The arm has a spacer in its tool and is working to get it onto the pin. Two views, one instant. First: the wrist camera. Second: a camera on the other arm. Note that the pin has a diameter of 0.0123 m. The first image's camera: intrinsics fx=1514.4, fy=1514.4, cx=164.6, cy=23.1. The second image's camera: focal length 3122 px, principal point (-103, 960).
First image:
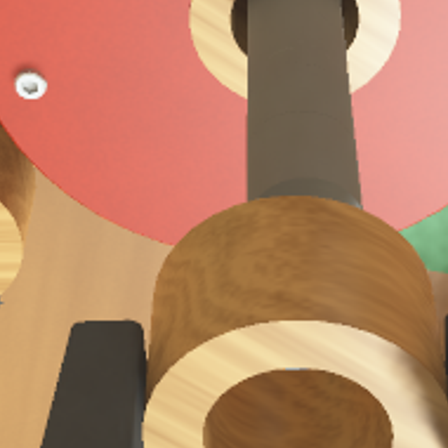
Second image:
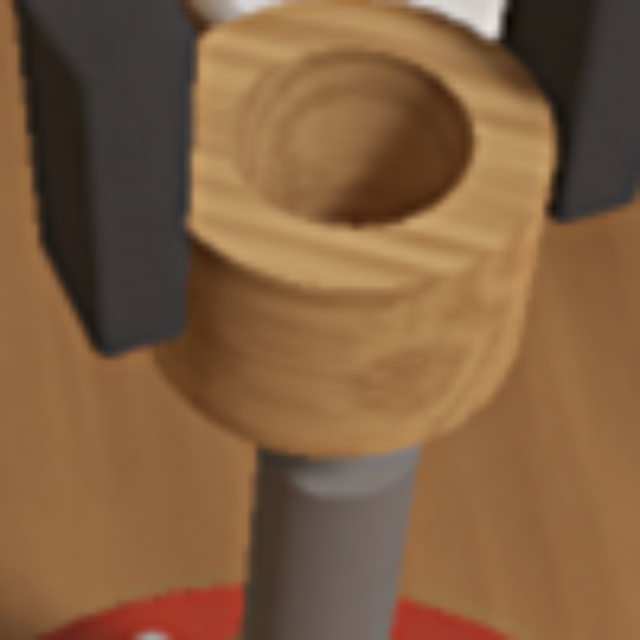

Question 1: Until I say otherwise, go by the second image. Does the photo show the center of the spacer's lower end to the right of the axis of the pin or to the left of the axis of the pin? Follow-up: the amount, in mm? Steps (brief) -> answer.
Leading end at (330, 313), pin at (339, 433)
Gap along the axis ≈ 13.3 mm
Pushed straight on, it lands at (316, 433)
Its miss has a component of 23.4 px to the left
Scale that way ≈ 13.34 px/mm
Offset = 23.4 / 13.34 = 1.8 mm
=> Left, 1.8 mm
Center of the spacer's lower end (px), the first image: (292, 306)
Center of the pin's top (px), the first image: (305, 224)
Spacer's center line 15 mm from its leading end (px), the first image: (296, 419)
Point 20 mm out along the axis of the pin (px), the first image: (312, 358)
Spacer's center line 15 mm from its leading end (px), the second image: (347, 161)
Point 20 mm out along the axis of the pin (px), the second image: (363, 247)
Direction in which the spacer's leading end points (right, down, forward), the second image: [0.04, 0.50, 0.86]
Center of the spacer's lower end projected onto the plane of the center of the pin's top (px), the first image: (289, 221)
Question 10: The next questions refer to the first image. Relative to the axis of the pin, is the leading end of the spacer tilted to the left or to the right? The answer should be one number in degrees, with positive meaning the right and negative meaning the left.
0
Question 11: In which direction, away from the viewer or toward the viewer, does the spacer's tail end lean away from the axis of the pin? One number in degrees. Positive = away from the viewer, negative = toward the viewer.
0
